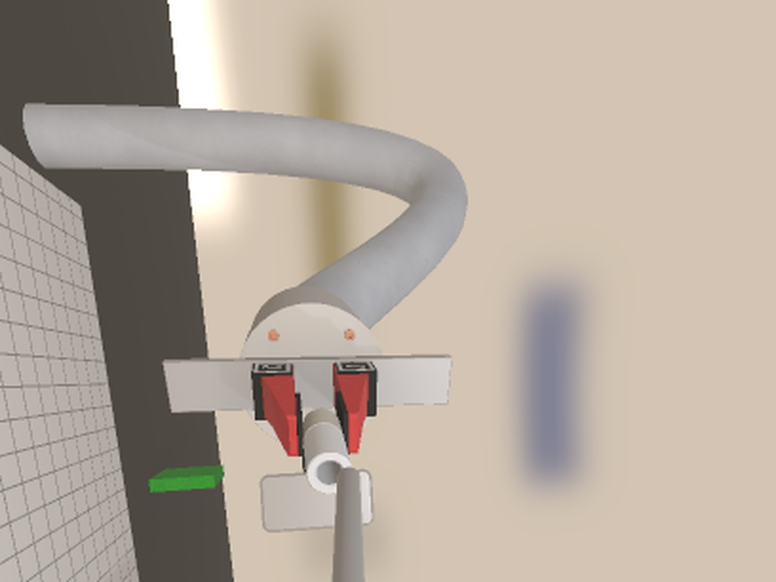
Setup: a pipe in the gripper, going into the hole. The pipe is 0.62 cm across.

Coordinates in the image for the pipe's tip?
x=348, y=477

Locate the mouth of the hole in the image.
x=329, y=474

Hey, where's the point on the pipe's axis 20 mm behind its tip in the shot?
x=348, y=517

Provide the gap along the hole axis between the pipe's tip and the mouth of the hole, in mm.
11.6

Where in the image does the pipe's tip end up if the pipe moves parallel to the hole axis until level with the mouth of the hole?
x=344, y=459

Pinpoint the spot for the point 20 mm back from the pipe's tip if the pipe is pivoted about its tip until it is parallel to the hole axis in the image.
x=358, y=516

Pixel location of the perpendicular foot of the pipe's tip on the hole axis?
x=333, y=493

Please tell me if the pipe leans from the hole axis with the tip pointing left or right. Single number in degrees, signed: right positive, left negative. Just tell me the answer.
7

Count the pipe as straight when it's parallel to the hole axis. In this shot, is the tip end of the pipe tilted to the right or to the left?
It's tilted to the right.

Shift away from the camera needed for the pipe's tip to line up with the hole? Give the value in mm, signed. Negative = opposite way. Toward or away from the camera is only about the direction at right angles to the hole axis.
3.7

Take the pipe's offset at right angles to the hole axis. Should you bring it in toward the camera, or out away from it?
Out away from it
